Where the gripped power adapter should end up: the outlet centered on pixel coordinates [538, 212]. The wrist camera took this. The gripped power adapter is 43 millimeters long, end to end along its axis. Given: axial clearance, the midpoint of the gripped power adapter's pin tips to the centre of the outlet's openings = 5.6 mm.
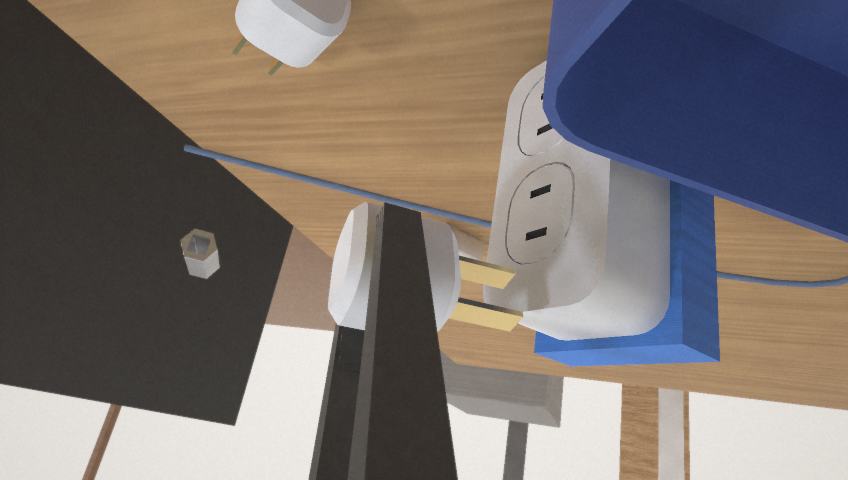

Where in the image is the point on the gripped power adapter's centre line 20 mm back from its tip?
(437, 282)

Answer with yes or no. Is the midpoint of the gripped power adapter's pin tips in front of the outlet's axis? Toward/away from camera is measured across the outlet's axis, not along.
yes

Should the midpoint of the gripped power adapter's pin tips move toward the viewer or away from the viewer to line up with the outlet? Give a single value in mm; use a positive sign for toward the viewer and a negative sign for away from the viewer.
-13

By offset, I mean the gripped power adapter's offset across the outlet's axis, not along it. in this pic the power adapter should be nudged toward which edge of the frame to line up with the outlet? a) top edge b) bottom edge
a

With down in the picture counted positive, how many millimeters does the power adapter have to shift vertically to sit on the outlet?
-23 mm

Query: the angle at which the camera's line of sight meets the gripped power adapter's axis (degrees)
62

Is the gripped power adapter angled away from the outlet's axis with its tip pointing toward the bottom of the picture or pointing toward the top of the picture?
up

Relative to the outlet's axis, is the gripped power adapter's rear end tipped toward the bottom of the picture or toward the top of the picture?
down

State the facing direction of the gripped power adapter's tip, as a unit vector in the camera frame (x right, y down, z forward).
[0.93, 0.24, 0.29]

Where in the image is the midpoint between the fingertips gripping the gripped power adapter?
(377, 253)

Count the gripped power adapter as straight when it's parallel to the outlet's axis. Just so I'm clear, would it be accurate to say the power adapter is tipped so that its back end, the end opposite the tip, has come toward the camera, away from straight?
No

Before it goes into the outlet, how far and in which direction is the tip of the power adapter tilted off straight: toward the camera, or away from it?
12° toward the camera

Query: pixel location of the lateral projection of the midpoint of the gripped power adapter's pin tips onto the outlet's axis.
(523, 204)

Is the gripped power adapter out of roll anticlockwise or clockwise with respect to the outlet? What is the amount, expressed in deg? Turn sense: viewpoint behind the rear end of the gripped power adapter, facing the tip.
24° anticlockwise
